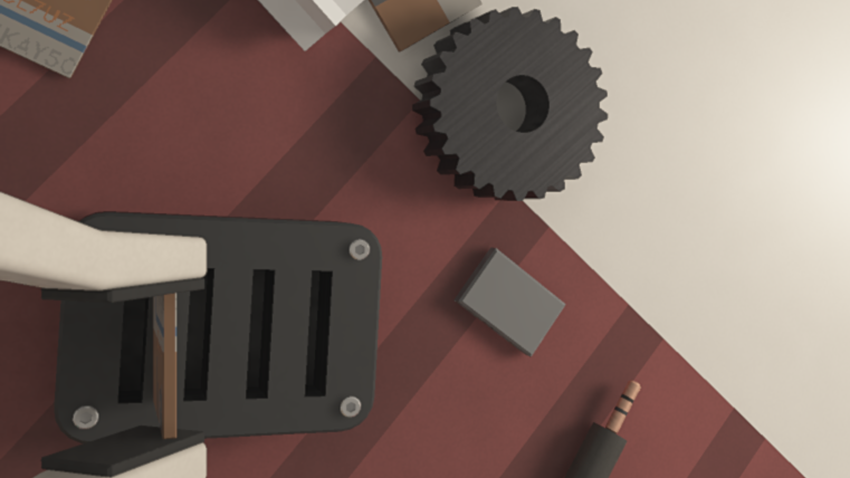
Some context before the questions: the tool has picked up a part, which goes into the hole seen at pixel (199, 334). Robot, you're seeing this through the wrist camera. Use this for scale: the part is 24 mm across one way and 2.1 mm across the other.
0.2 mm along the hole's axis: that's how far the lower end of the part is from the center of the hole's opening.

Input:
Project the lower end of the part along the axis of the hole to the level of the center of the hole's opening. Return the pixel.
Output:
(159, 337)
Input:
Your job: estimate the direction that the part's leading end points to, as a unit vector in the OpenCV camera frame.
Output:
[-0.42, 0.00, 0.91]
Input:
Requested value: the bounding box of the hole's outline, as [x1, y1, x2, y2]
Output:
[183, 267, 214, 401]
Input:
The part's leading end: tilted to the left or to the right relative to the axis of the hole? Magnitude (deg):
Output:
0°
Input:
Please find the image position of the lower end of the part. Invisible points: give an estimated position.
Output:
(159, 338)
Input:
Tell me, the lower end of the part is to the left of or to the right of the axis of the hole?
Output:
Left
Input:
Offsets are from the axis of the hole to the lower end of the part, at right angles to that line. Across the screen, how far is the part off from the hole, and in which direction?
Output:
7.4 mm to the left
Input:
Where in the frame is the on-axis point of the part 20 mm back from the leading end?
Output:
(165, 354)
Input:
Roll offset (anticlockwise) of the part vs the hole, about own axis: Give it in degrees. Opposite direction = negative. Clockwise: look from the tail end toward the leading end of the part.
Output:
3
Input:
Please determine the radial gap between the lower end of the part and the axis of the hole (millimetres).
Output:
7.4 mm
